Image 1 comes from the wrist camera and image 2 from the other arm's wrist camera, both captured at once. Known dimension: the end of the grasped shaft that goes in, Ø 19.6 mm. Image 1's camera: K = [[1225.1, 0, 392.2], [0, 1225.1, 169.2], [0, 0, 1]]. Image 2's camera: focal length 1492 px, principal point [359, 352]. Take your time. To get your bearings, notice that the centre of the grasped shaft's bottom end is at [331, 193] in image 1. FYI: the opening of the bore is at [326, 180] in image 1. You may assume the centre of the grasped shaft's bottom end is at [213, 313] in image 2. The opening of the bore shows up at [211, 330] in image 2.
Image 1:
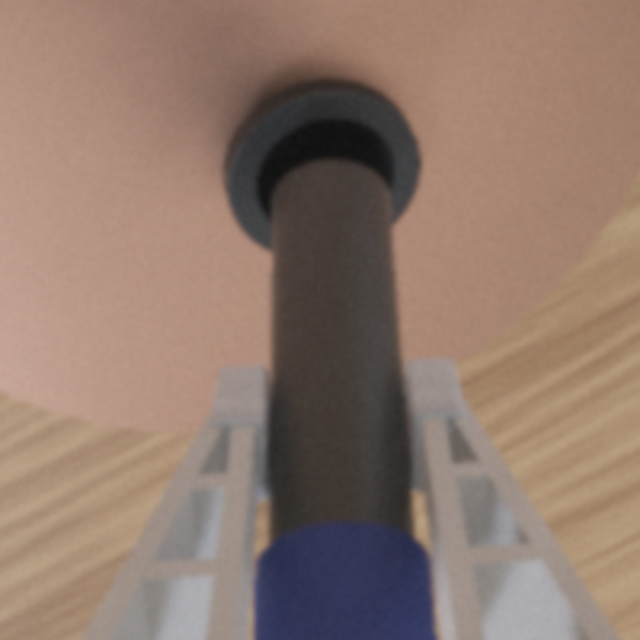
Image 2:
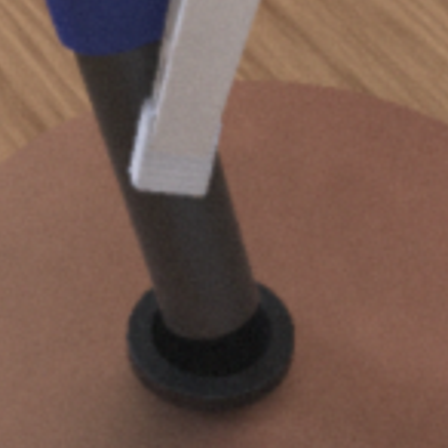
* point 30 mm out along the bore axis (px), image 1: [371, 284]
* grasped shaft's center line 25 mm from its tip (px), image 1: [334, 312]
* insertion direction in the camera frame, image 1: [-0.27, -0.52, 0.81]
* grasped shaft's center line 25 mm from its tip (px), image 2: [182, 212]
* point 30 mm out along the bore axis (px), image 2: [214, 225]
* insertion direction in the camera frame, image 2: [-0.10, 0.64, 0.76]
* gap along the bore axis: 4.7 mm
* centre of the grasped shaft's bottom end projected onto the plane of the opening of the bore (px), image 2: [213, 328]
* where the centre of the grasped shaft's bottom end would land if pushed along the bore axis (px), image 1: [324, 178]
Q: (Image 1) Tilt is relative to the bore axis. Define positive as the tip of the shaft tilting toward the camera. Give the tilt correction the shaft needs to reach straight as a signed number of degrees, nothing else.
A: -9.3
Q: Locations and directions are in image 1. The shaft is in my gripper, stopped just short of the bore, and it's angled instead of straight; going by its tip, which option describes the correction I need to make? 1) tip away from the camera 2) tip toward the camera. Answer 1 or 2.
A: 1
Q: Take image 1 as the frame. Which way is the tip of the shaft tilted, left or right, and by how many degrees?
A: Right, 15.5 degrees
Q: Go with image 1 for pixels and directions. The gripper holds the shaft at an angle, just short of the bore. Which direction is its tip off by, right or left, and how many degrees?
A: Right, 15.5 degrees
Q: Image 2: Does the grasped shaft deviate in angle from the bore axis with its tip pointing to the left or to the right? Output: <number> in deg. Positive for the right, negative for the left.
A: +15.1
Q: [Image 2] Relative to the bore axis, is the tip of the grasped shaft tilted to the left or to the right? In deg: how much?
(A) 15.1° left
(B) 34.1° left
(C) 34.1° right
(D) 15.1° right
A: D
